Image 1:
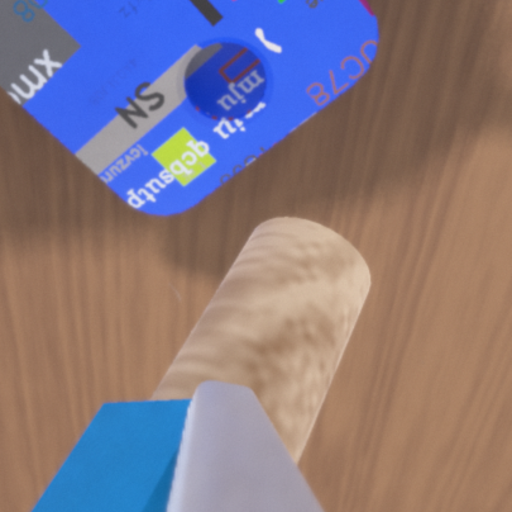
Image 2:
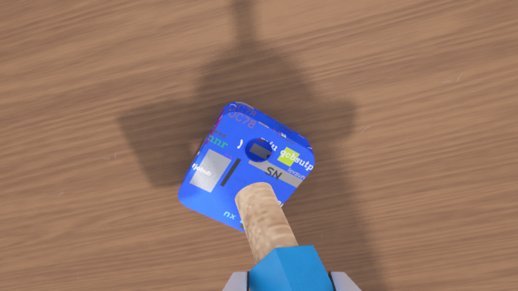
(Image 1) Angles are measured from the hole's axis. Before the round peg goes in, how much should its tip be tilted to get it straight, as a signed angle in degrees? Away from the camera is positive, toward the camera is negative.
+13°
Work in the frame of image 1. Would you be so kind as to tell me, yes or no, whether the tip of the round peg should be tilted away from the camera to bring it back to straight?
Yes
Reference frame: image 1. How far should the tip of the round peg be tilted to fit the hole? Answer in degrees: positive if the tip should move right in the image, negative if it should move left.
-24°
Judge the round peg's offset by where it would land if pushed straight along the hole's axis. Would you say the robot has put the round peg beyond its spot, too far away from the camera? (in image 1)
Yes
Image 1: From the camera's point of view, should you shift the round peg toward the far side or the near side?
The near side
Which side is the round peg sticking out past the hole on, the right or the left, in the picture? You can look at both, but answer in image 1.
right
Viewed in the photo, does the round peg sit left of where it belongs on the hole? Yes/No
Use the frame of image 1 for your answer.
No
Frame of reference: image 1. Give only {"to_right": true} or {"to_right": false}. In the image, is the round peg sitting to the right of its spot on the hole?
{"to_right": true}
